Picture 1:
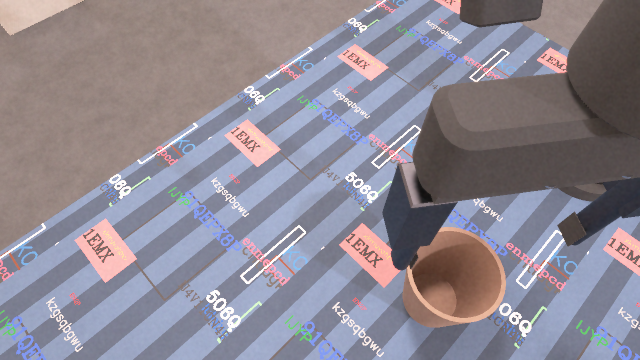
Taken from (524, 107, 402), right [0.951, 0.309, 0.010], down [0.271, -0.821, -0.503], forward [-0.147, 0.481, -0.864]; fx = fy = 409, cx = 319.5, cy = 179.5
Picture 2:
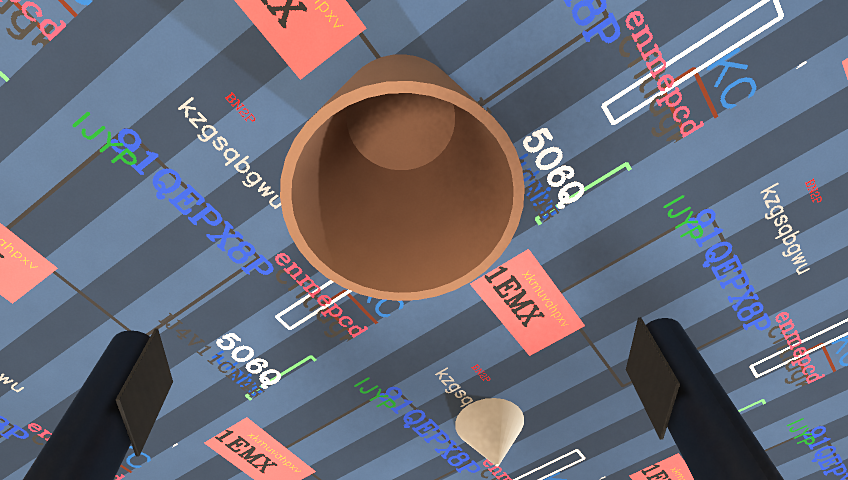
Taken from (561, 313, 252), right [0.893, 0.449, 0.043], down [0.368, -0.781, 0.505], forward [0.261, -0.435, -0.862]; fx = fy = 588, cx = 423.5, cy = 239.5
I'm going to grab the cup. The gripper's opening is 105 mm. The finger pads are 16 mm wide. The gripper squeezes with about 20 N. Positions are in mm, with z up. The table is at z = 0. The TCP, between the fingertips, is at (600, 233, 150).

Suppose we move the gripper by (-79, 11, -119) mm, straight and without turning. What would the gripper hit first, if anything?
The cup
